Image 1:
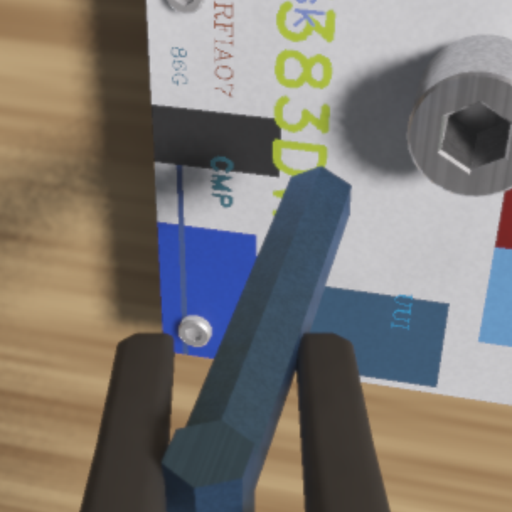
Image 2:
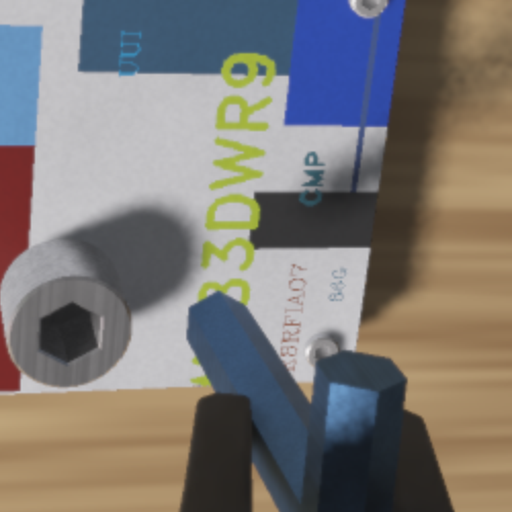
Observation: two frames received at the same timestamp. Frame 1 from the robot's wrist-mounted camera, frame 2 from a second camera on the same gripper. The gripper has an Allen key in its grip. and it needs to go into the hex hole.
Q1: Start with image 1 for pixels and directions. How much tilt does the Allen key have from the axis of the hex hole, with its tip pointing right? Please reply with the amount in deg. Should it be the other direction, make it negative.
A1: +1

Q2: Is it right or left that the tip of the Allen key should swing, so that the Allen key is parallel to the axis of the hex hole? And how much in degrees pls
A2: 1 degree left

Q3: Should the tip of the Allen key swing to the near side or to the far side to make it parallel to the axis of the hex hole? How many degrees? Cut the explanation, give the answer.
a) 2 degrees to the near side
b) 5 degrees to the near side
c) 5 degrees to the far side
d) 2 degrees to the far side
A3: c

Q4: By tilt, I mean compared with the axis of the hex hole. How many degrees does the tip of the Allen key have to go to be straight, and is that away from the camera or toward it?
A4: 5°, away from the camera

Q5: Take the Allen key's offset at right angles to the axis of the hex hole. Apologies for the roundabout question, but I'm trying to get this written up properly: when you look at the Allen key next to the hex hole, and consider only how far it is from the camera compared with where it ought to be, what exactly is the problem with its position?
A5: It's too far from the camera

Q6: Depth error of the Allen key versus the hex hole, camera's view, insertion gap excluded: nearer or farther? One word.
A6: farther
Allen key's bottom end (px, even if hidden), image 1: [321, 193]
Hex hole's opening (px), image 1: [475, 138]
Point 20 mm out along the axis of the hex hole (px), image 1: [458, 225]
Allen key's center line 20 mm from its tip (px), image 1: [281, 298]
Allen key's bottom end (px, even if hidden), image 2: [214, 320]
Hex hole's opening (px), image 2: [70, 334]
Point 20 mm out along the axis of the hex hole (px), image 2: [92, 422]
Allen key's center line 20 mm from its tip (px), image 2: [260, 396]
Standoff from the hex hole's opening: 7 mm
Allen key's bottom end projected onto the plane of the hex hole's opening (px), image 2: [202, 291]
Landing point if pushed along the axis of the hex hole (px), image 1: [332, 163]
